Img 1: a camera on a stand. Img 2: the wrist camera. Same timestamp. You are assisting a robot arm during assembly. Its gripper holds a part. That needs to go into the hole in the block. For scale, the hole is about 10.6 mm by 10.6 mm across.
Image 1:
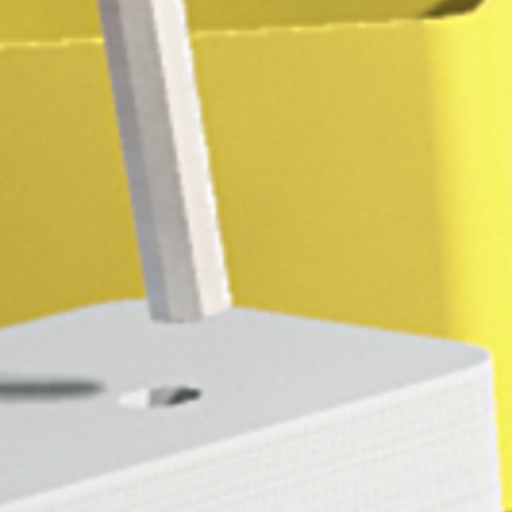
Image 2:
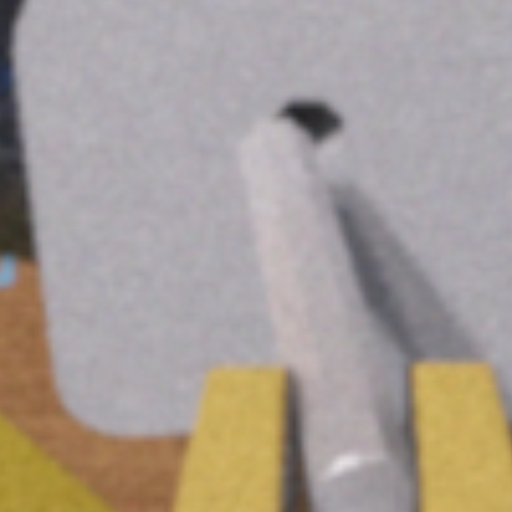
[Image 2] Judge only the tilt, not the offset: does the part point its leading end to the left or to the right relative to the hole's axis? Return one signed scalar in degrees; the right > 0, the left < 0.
-5

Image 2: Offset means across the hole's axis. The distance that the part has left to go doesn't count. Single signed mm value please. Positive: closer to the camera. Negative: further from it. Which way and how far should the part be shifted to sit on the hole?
-2.1

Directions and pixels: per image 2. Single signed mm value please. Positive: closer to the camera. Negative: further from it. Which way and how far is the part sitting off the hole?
2.1

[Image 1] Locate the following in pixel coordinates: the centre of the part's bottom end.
(190,311)

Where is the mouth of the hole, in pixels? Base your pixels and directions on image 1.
(160,397)

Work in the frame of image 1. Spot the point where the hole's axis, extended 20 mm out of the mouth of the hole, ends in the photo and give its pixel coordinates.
(145,245)

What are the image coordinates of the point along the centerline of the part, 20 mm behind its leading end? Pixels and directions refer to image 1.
(165,161)

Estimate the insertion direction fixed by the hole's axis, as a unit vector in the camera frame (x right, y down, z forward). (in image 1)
[0.08, 0.94, 0.32]

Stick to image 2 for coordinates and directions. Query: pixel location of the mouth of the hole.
(307,132)

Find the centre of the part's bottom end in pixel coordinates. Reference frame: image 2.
(275,152)

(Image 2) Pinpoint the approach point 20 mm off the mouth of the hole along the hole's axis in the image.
(312,195)

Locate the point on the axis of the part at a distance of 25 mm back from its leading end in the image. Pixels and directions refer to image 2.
(297,236)

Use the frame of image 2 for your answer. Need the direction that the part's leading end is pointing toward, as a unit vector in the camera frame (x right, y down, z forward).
[-0.13, -0.57, 0.81]

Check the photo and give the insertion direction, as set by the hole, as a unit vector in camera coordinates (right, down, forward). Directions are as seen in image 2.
[-0.03, -0.58, 0.81]

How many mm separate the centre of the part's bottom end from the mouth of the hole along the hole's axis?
10.6 mm

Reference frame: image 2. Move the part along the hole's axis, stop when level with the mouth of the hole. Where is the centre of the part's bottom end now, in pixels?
(274,121)

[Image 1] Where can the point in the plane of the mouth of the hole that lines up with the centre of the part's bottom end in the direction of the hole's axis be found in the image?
(197,391)
